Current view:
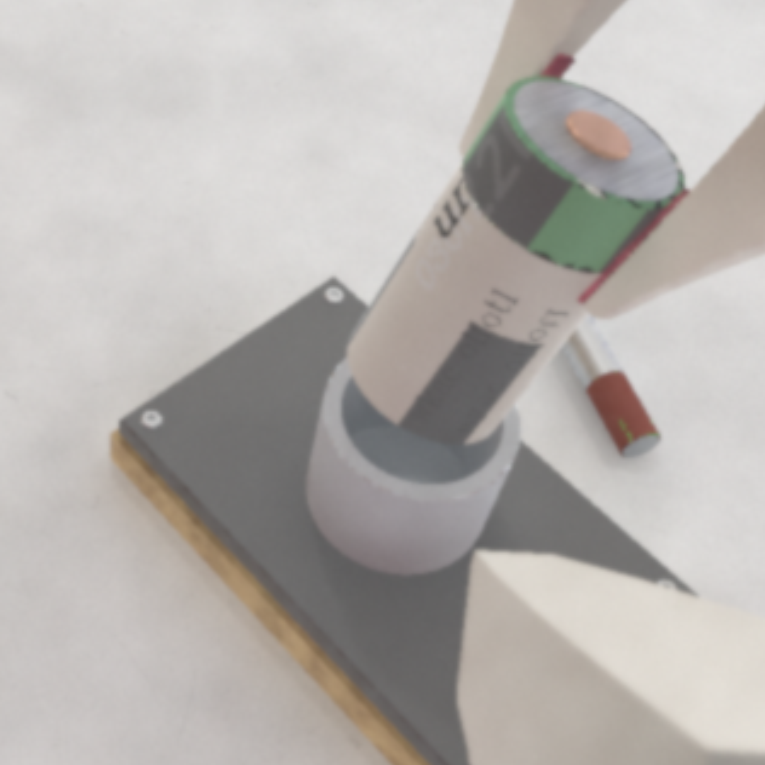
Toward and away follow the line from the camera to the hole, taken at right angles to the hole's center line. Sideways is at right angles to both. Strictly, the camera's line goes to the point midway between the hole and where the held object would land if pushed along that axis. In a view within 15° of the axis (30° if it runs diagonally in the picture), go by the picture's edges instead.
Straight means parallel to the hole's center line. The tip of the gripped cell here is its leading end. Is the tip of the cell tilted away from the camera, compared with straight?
No

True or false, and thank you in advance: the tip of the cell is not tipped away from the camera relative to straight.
True

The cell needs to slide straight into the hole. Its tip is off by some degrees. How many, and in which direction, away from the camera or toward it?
15 degrees, toward the camera.

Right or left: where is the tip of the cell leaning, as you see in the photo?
left

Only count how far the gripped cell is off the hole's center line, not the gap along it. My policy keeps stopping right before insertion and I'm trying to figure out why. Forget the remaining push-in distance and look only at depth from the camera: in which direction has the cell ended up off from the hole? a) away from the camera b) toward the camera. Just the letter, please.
b

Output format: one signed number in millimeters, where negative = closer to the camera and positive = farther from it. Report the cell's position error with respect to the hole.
-3.2

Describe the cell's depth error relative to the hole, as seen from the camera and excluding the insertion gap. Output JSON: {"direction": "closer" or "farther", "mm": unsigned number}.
{"direction": "closer", "mm": 3.2}

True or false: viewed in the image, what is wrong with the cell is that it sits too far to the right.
False
